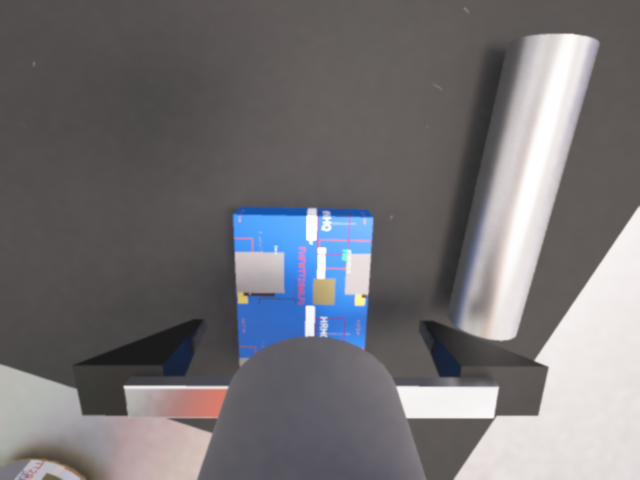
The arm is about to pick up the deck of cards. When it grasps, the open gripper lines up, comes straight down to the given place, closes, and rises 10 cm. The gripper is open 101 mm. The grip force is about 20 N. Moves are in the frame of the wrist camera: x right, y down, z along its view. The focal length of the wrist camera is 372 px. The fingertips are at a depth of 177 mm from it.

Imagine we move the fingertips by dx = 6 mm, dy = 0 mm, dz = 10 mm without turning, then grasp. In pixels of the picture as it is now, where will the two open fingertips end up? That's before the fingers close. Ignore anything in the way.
(225, 319) and (426, 320)

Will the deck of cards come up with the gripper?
No

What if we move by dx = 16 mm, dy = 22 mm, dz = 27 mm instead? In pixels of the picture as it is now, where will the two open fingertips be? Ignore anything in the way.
(250, 353) and (434, 354)

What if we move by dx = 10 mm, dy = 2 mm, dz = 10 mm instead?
(233, 323) and (434, 324)
